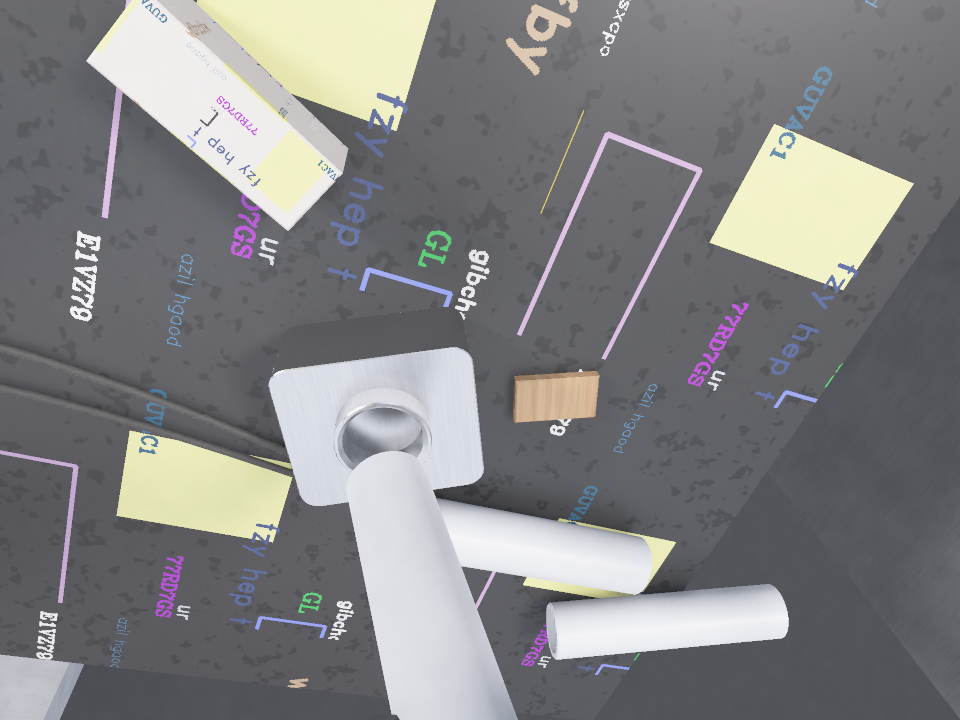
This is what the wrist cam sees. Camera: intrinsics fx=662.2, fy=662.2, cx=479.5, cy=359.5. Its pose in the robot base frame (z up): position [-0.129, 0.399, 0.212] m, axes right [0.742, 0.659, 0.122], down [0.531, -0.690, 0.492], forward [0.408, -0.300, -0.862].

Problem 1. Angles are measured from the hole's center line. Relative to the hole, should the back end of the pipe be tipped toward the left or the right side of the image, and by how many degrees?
Toward the left side, 10.3 degrees
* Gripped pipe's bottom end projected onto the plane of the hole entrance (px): (387, 457)
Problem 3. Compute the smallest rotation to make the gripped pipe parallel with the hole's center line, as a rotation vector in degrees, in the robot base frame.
[6, -8, 0]
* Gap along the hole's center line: 12.8 mm
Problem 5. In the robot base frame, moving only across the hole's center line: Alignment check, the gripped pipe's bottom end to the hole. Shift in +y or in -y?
+y
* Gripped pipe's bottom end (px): (387, 483)
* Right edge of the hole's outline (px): (423, 443)
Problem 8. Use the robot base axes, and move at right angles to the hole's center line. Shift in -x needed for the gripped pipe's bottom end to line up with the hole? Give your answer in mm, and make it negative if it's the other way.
4.4
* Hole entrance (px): (383, 443)
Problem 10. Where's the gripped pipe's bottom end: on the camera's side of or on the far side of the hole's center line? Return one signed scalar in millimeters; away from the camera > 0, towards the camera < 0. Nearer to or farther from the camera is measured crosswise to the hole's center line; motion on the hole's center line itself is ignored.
5.6
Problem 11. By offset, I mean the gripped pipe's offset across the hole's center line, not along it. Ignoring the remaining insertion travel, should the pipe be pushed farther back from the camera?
No.
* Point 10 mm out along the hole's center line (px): (383, 463)
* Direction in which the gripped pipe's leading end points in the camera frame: [-0.30, -0.48, 0.82]
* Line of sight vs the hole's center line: 36.6 degrees
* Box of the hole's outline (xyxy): [342, 410, 423, 475]
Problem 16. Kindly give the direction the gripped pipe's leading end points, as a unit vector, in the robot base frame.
[-0.14, -0.11, -0.98]
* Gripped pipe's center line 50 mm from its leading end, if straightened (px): (387, 619)
